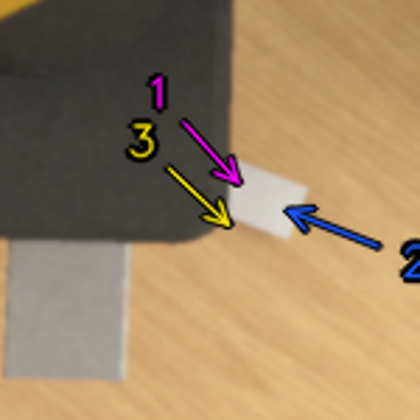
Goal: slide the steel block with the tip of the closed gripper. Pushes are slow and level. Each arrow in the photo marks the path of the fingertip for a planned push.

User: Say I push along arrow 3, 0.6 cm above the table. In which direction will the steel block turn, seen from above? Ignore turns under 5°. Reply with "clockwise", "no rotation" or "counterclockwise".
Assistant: counterclockwise
